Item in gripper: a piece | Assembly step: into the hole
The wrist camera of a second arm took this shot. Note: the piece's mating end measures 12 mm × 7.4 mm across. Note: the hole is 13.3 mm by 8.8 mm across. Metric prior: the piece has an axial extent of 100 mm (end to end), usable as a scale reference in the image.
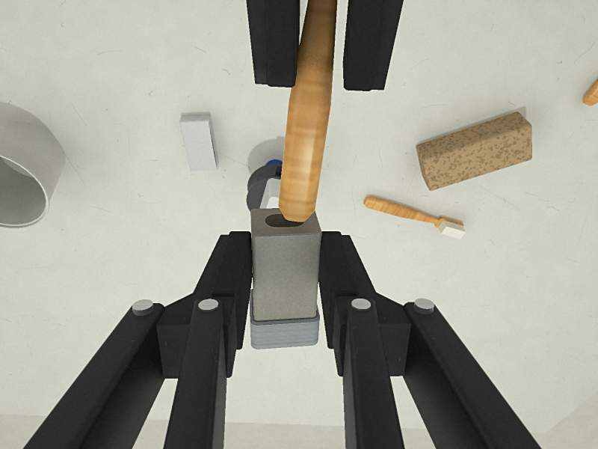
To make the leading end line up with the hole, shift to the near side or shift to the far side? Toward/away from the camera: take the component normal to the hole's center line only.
Far side

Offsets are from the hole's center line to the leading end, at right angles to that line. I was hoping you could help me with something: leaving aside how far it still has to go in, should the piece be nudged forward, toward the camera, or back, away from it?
back

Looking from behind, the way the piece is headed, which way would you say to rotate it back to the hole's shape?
Counterclockwise.

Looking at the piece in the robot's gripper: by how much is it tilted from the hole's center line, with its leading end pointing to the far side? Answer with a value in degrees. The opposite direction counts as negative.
-2

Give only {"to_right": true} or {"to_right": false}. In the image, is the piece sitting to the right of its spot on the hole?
{"to_right": true}

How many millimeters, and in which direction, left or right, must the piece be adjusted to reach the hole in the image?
3.4 mm, left
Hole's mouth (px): (284,220)
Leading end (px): (295,218)
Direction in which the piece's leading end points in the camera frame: [-0.12, 0.87, 0.48]
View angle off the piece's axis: 62°
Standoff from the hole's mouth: 2.8 mm
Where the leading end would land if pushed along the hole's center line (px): (295,225)
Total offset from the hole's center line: 4.8 mm
